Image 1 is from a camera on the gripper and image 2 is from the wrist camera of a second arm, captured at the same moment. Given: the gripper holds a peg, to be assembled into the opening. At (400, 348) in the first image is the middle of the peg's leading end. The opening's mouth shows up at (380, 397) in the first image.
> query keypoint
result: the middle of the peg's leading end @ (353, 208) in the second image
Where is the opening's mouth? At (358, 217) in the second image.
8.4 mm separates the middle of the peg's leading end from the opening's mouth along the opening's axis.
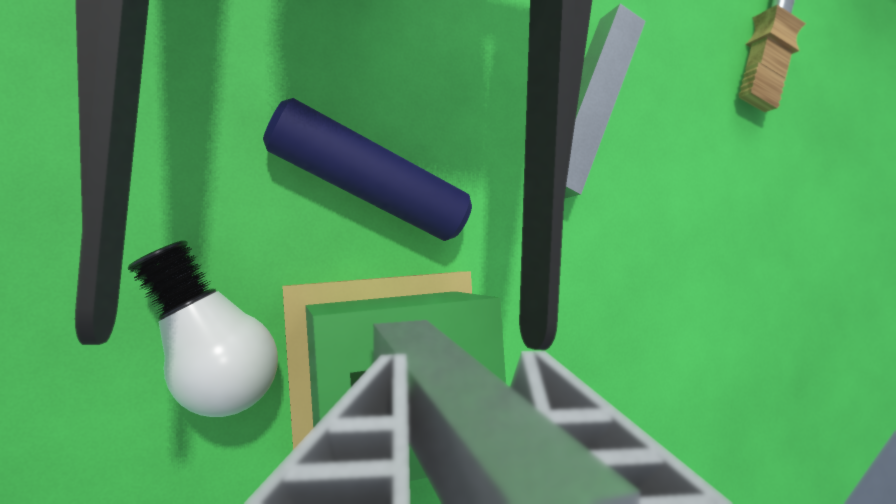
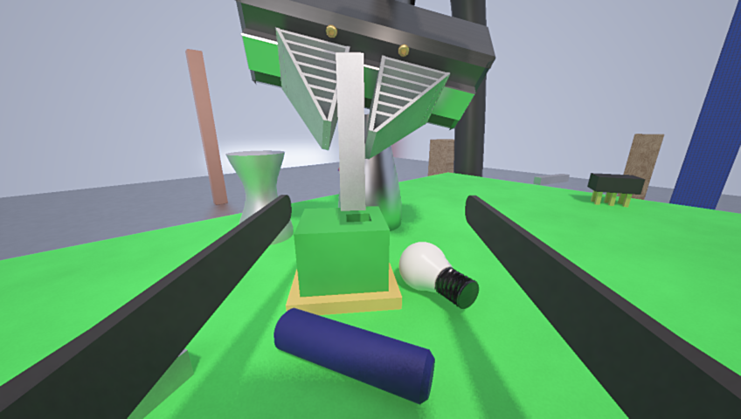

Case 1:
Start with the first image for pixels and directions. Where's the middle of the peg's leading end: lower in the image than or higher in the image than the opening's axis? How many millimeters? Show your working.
Tip at (400, 348), opening at (380, 397)
Gap along the axis ≈ 8.4 mm
Pushed straight in, it lands at (391, 342)
Its miss has a component of 54.6 px toward the top of the picture
Scale that way ≈ 4.77 px/mm
Offset = 54.6 / 4.77 = 11.4 mm
Answer: higher, 11.4 mm
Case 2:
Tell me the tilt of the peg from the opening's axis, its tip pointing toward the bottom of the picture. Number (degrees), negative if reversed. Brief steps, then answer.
Tip at (400, 348)
50 mm back along its center line: (511, 482)
If it were straight, that would be at (512, 422)
The difference has a component of 61.6 px toward the bottom of the picture
At about 9.83 px/mm, that's 61.6 / 9.83 = 6.3 mm
Its back end leans asin(6.3 / 50) = 7° that way, so its tip points toward the top of the picture
Answer: -7
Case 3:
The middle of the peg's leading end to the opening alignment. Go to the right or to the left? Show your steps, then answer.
Tip at (400, 348), opening at (380, 397)
Gap along the axis ≈ 8.4 mm
Pushed straight in, it lands at (391, 342)
Its miss has a component of 10.3 px to the right
Scale that way ≈ 4.69 px/mm
Offset = 10.3 / 4.69 = 2.2 mm
Answer: left
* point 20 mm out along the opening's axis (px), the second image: (357, 178)
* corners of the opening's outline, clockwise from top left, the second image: (346, 214), (369, 213), (371, 221), (346, 222)
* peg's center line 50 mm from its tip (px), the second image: (350, 90)
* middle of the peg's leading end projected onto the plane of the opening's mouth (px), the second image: (353, 225)
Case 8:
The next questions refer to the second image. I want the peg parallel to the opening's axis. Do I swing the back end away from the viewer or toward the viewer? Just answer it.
toward
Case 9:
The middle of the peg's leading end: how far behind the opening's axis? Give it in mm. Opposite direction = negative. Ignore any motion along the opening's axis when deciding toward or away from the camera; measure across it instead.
-11.4
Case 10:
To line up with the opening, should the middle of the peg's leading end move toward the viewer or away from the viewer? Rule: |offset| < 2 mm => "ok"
away
